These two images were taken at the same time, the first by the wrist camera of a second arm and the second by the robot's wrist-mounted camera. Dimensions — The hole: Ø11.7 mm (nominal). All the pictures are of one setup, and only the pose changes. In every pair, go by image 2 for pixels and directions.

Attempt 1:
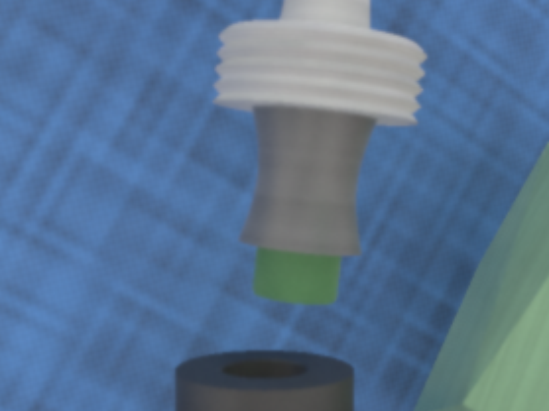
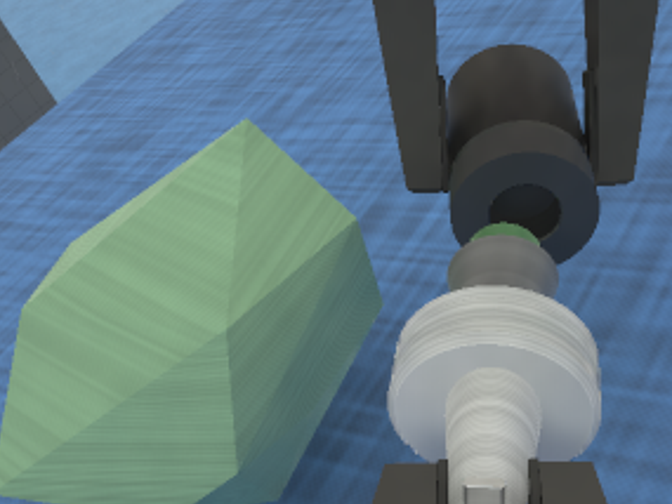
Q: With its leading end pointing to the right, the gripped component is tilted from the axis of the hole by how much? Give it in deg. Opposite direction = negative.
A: 6
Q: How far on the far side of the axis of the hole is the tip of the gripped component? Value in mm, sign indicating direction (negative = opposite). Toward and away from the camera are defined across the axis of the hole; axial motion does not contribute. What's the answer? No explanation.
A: -0.9

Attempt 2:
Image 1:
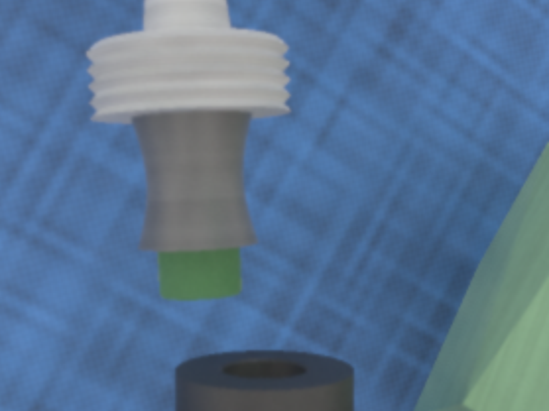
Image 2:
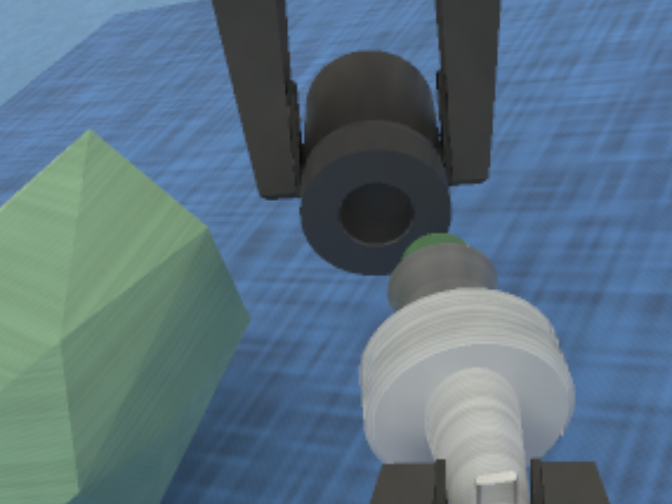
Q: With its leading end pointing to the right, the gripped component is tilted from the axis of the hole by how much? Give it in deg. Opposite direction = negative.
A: -3
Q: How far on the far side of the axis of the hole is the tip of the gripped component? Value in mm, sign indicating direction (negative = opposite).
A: 3.3

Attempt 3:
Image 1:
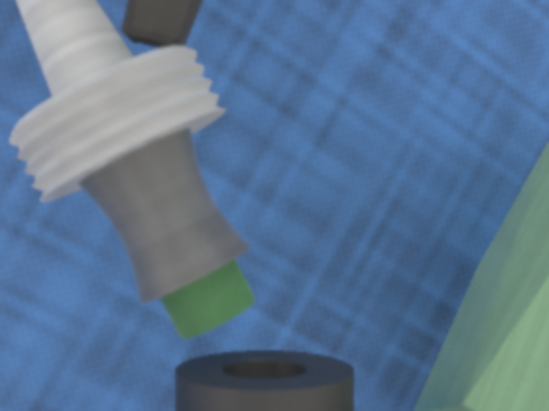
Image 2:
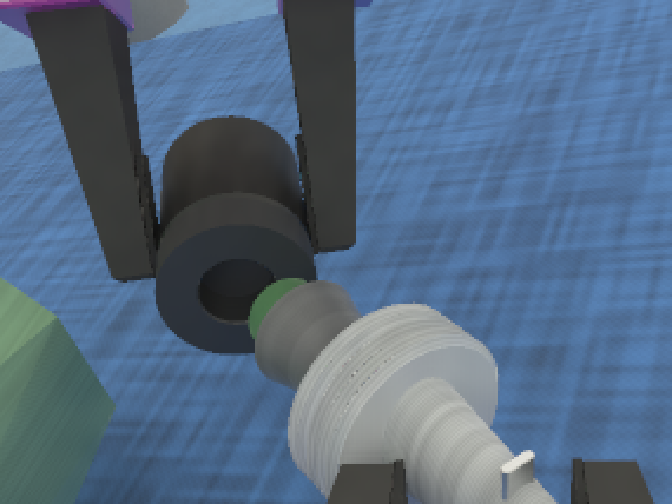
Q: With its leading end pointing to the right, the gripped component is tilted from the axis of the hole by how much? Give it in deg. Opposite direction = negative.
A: -27
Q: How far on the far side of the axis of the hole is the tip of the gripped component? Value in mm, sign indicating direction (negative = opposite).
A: -0.6
